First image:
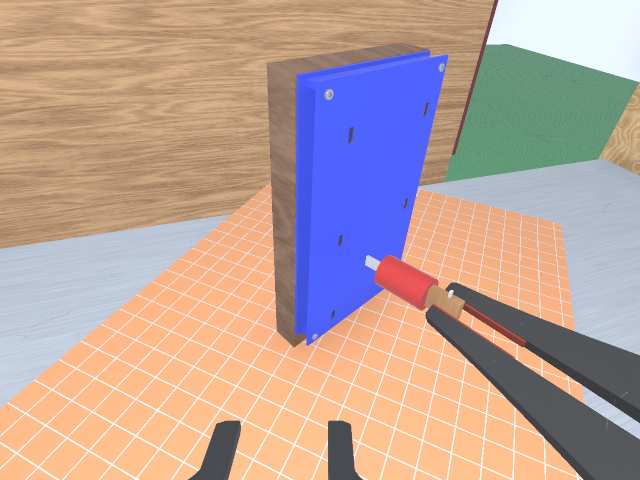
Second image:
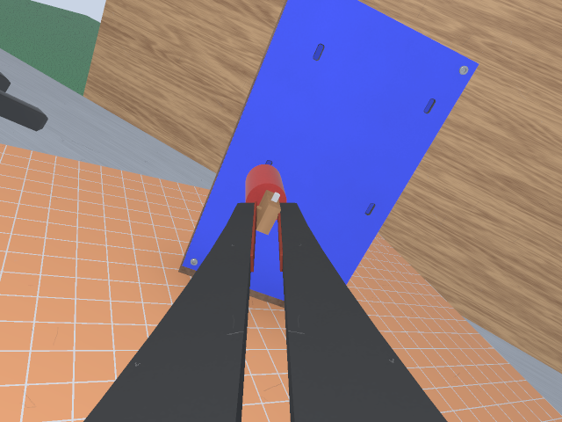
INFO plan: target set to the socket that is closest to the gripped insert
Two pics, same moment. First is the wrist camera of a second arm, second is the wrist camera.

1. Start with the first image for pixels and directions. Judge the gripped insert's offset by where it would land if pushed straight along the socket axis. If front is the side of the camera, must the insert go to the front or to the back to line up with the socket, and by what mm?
To the back, 4 mm.
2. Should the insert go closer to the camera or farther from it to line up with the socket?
Farther
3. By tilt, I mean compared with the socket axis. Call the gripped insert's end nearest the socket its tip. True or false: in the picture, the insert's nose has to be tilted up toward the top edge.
True
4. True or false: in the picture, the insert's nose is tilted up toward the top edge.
False
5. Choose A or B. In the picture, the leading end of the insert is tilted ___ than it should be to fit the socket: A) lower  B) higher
A
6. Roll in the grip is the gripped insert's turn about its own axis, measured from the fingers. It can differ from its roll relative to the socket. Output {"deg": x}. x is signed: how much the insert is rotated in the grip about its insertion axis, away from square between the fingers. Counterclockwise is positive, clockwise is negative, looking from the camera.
{"deg": -25}
